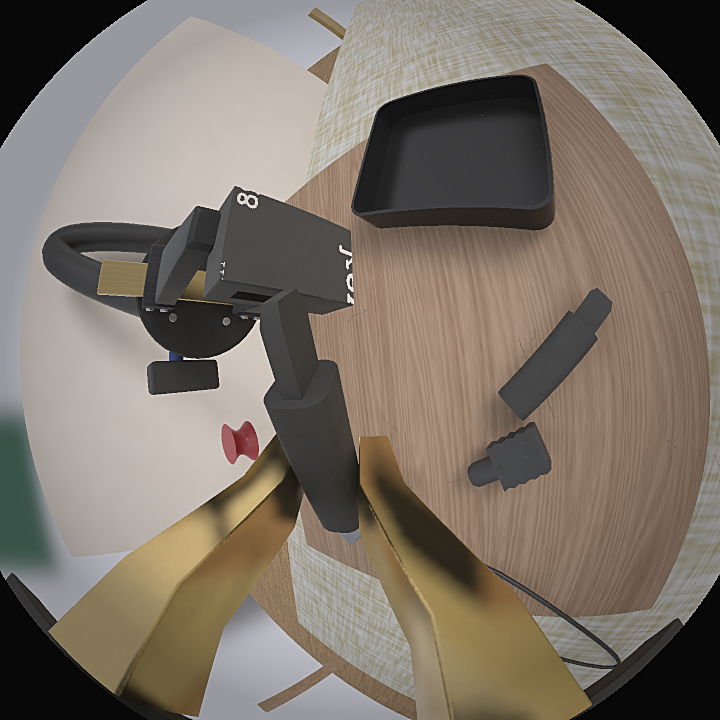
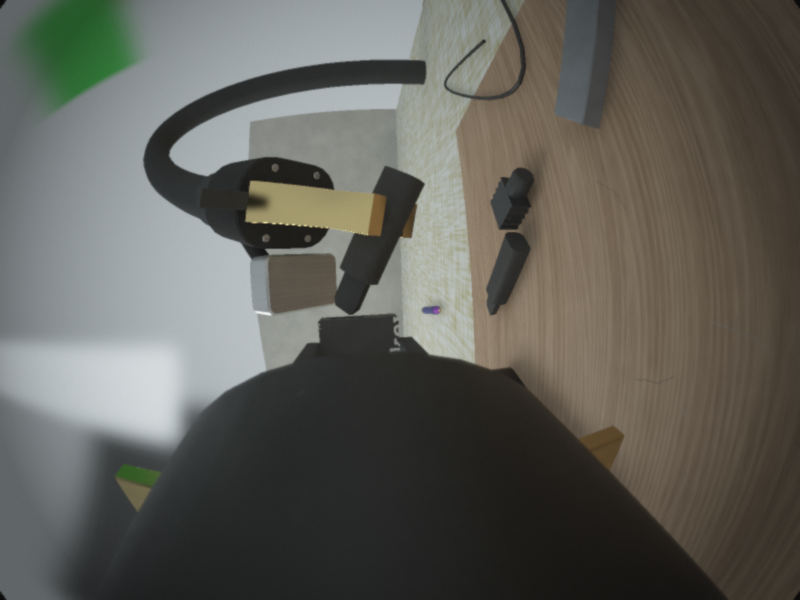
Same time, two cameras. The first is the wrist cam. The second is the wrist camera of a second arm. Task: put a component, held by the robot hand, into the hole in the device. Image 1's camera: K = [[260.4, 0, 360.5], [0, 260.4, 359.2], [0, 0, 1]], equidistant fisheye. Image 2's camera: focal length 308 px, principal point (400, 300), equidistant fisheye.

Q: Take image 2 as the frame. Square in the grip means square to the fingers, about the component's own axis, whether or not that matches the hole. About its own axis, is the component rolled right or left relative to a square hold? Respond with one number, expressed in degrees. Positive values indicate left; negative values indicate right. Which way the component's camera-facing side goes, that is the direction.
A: -6

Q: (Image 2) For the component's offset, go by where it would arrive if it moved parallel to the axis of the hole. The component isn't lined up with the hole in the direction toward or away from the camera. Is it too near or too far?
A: Too far

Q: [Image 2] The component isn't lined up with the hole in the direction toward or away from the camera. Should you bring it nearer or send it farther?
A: Nearer

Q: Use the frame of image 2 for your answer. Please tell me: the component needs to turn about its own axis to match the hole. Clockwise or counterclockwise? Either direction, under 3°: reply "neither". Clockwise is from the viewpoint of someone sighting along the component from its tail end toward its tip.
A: counterclockwise

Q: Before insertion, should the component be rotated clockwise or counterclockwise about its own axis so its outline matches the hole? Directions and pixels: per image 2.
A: counterclockwise

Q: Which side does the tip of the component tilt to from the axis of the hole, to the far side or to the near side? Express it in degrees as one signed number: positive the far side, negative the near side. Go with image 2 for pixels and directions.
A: 19

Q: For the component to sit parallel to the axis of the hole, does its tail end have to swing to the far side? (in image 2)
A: yes

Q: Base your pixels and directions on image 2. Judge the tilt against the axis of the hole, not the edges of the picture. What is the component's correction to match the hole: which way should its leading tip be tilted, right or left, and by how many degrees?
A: Right, 25 degrees

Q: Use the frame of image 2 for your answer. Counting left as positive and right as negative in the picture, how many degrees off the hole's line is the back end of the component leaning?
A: -25°
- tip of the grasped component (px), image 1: (280, 295)
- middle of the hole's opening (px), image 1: (262, 298)
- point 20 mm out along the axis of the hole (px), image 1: (263, 382)
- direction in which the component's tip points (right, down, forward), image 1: [-0.13, -0.88, -0.45]
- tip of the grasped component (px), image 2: (344, 309)
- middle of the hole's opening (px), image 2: (347, 317)
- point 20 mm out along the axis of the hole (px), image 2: (344, 275)
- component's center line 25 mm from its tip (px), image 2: (362, 266)
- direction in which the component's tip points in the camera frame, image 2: [-0.42, 0.87, 0.26]
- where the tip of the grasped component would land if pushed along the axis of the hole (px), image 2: (344, 315)
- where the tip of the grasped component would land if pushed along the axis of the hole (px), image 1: (280, 282)
